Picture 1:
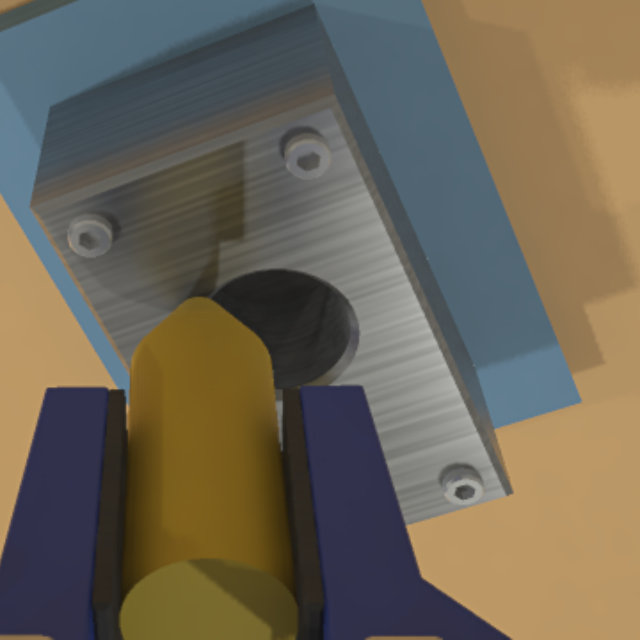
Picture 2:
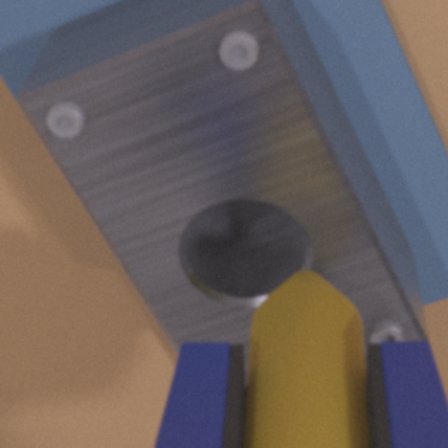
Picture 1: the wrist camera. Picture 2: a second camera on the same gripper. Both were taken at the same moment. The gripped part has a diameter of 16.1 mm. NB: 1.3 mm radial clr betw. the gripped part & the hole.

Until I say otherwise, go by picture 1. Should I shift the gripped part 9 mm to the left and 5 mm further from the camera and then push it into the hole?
Not yet. That move goes the wrong way. Move the gripped part 9 mm to the right and 5 mm further from the camera. Then push it straight in.
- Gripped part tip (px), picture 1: (199, 314)
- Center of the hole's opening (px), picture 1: (274, 336)
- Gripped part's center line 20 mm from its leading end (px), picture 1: (203, 440)
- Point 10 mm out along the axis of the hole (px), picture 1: (280, 395)
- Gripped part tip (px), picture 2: (306, 284)
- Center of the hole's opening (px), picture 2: (245, 254)
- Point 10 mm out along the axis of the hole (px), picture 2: (242, 298)
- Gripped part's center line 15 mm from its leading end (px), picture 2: (306, 355)
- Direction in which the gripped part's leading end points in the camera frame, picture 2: [0.04, -0.42, 0.91]
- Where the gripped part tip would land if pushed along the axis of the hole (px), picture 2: (306, 278)
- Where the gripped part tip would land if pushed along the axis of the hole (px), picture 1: (199, 306)
